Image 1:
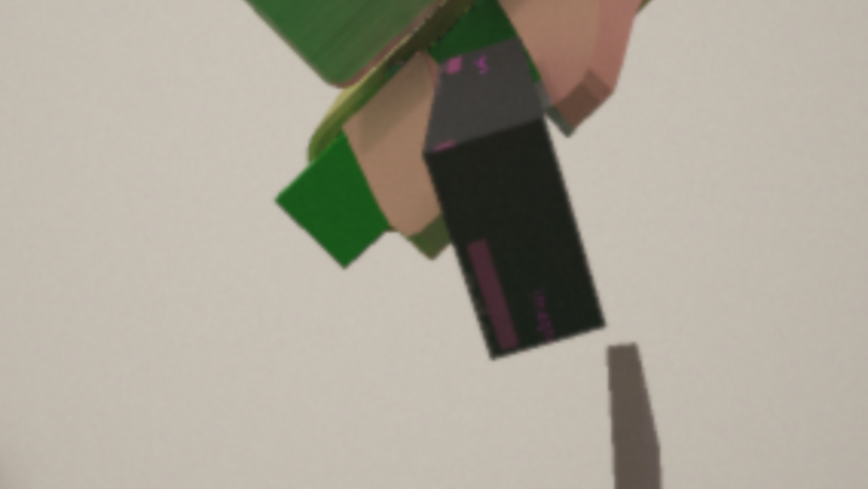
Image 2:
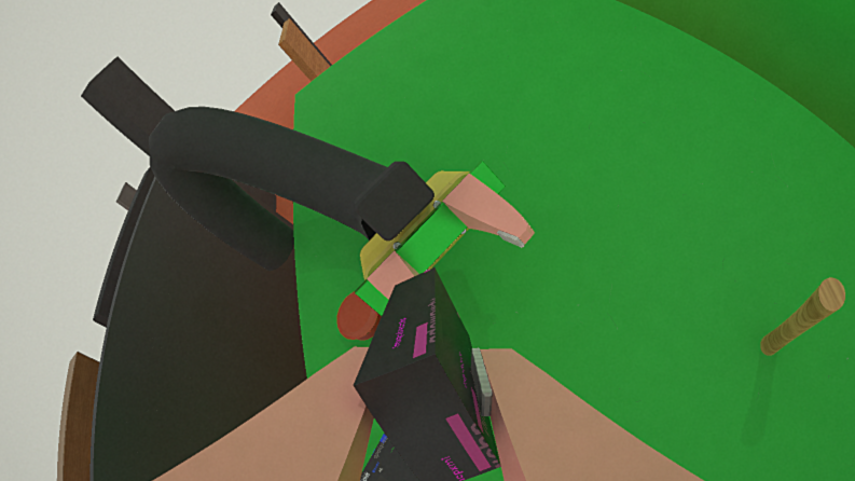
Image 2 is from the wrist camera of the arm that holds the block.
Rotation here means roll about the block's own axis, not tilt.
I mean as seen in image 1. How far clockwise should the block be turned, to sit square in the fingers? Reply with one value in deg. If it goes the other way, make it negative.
-26
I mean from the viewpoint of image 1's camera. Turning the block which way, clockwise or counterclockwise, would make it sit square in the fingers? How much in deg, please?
26 deg counterclockwise
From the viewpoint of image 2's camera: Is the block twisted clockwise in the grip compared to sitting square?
no
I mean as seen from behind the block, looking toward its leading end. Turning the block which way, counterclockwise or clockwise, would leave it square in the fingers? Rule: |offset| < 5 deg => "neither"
clockwise
